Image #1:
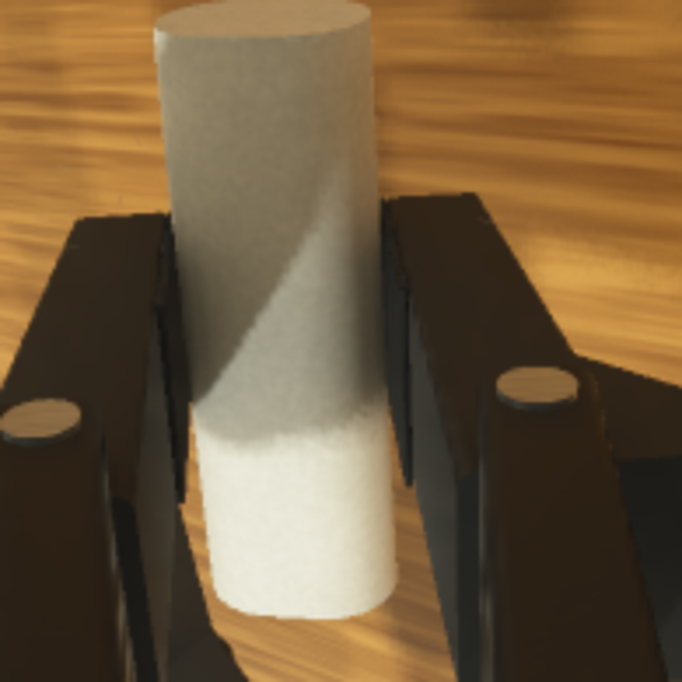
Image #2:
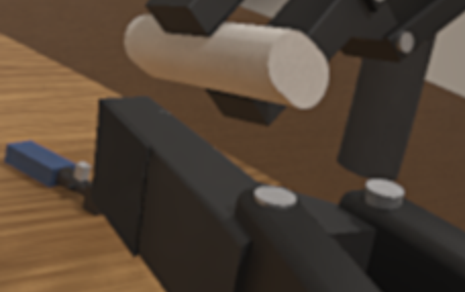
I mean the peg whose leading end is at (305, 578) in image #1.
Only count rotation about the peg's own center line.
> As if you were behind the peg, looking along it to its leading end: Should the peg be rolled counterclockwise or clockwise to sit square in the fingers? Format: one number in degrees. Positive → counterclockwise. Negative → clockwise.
+13
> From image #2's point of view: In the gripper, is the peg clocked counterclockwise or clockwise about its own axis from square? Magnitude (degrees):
Counterclockwise, 13 degrees
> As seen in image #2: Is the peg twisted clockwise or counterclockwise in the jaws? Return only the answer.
Counterclockwise
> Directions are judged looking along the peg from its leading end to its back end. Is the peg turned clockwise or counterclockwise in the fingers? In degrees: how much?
Counterclockwise, 13 degrees
